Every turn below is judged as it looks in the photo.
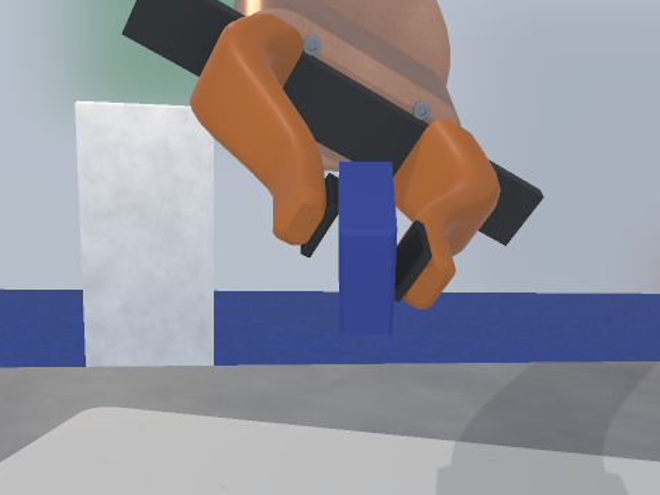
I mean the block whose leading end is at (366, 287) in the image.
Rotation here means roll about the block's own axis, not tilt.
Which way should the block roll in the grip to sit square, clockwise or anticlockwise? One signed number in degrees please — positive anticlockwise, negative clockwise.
-31
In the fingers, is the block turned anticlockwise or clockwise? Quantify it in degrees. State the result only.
31° anticlockwise
